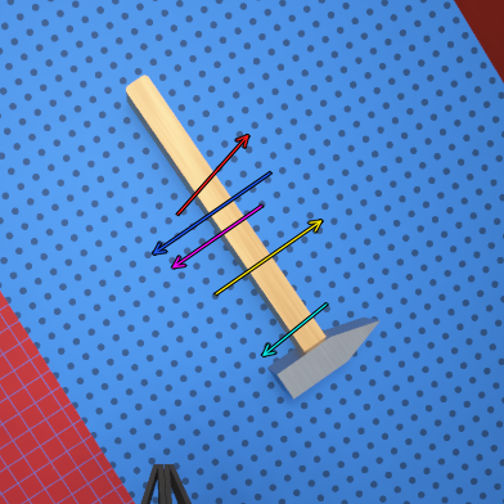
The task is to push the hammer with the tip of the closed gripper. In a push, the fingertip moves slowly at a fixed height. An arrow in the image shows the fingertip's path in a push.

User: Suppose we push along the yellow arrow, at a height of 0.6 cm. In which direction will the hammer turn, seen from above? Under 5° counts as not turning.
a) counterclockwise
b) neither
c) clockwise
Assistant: c
